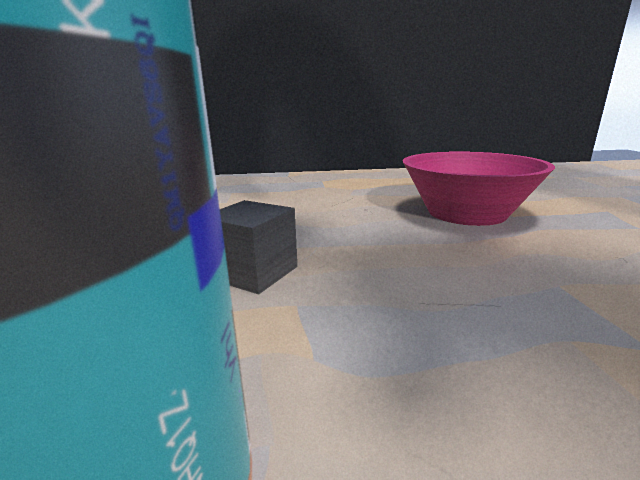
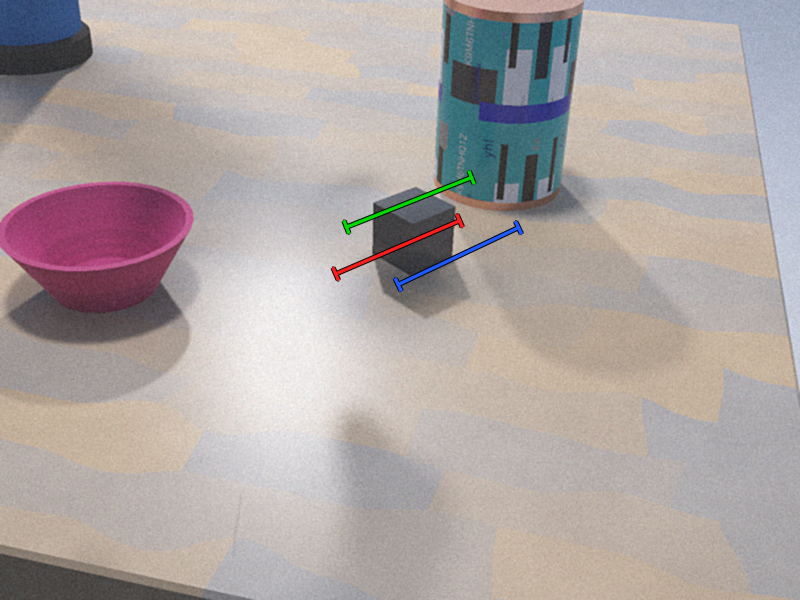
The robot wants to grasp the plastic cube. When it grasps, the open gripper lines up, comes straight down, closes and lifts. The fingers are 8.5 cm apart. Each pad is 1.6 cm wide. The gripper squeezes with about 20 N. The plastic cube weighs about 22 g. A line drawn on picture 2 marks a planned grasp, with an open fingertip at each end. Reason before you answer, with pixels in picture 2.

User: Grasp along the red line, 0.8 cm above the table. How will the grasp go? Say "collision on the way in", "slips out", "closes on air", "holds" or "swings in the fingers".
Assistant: Open fingertips: (335, 273) and (459, 220)
Way in: clear.
The fingers overlap it by 2.1 cm from their tips.
Width at the pads: 2.9 cm
Once gripped, the pads press on it head-on.
Weight: about 22 g
Center of mass: (413, 230), 0.1 cm horizontally from the middle of where it's gripped
The pads can hold that.
Answer: holds
